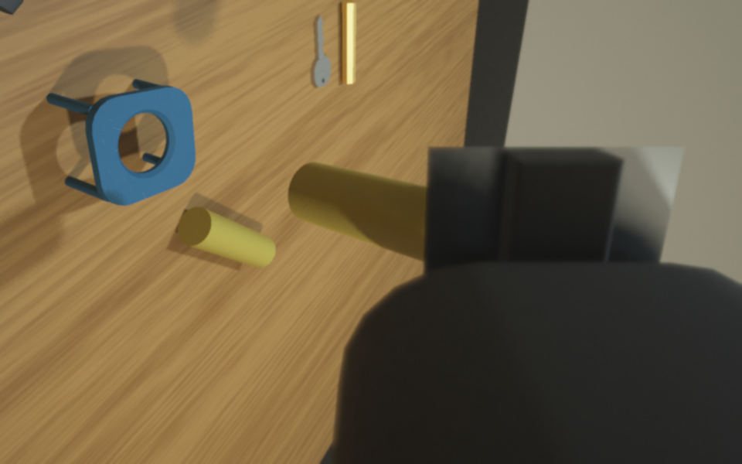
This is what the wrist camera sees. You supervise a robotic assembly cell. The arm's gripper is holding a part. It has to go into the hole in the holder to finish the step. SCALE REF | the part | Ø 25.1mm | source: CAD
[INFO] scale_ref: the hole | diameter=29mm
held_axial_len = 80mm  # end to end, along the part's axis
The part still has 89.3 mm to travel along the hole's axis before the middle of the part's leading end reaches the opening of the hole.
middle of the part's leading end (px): [311, 192]
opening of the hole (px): [148, 144]
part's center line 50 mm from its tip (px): [404, 217]
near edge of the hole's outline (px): [122, 136]
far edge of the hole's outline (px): [170, 151]
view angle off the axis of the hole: 42°
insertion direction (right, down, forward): [-0.88, -0.30, 0.38]
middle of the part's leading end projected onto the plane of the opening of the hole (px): [158, 143]
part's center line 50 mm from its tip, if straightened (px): [421, 227]
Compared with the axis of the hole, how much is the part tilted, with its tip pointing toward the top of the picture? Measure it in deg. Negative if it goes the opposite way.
-1
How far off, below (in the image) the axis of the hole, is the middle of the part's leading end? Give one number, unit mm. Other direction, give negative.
-2.1
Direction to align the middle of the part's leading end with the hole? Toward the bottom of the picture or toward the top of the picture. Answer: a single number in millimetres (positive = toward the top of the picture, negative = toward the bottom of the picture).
-2.1
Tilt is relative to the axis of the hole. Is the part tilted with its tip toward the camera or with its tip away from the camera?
It's tilted 18° with its tip away from the camera.
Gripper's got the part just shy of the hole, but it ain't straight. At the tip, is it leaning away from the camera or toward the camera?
Away
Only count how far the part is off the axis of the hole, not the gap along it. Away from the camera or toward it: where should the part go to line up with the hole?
Toward it
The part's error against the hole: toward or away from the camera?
Away
